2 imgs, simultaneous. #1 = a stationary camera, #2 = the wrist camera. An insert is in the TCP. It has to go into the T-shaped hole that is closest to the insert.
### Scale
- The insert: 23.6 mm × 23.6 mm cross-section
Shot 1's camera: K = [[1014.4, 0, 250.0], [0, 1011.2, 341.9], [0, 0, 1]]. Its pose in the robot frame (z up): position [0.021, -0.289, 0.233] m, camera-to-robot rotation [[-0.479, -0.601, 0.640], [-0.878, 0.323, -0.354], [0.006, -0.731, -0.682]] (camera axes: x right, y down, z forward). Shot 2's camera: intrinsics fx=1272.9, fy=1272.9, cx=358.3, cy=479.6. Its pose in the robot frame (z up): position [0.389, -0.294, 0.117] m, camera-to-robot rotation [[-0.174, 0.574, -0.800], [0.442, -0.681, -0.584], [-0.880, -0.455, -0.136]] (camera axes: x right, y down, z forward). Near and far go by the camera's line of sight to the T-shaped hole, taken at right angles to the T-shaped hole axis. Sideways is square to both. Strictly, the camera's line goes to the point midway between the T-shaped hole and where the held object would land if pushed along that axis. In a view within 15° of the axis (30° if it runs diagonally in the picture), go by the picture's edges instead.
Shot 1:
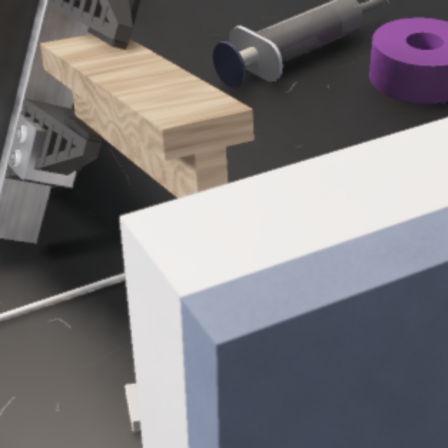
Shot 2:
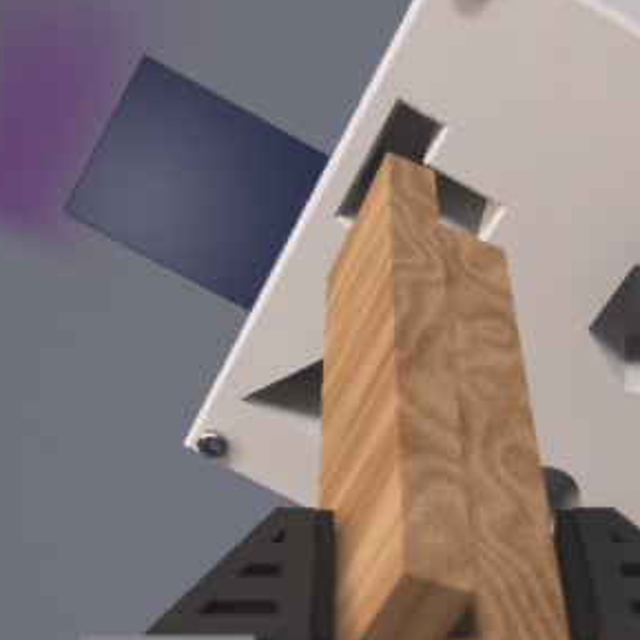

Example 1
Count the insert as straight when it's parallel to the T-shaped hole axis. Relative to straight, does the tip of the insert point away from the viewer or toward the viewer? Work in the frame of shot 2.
toward
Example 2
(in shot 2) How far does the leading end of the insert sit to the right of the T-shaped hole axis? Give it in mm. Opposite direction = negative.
+2
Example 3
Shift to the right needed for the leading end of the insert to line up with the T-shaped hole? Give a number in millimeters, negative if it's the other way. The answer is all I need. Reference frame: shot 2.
-2
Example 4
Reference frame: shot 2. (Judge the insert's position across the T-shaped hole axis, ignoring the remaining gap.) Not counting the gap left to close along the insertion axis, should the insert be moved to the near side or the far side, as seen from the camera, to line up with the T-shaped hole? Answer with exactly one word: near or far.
far
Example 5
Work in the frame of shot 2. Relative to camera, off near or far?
Near
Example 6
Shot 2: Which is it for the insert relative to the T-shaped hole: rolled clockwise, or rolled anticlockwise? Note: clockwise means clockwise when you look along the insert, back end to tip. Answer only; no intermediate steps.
anticlockwise
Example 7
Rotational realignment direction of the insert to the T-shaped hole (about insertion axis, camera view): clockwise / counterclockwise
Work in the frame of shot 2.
clockwise
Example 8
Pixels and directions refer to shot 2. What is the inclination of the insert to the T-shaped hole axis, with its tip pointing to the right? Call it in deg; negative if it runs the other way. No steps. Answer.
-11
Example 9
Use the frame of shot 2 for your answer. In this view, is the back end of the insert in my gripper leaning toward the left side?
No
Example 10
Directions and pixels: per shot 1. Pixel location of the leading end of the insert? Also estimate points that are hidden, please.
(211, 166)
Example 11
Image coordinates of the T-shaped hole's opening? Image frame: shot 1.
(303, 226)
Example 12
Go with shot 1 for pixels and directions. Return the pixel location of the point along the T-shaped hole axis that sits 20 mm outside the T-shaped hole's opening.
(259, 182)
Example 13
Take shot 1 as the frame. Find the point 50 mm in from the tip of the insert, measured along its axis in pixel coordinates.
(131, 109)
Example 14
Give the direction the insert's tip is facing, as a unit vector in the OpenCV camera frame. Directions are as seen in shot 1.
[0.47, 0.45, -0.76]
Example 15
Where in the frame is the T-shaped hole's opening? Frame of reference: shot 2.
(428, 196)
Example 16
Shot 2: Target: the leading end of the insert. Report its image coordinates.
(425, 243)
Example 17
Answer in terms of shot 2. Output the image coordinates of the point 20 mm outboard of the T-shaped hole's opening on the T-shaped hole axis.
(413, 243)
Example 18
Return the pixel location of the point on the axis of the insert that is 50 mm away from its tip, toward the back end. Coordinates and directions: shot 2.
(440, 444)
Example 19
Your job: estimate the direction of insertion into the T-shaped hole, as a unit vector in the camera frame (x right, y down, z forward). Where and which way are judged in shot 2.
[0.17, -0.57, 0.80]
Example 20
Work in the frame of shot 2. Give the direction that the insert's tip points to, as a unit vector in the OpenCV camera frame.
[0.00, -0.65, 0.76]
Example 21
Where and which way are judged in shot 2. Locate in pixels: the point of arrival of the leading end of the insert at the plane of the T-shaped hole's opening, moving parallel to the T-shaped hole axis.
(449, 166)
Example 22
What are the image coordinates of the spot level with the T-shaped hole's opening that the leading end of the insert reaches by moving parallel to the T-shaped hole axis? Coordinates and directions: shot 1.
(277, 237)
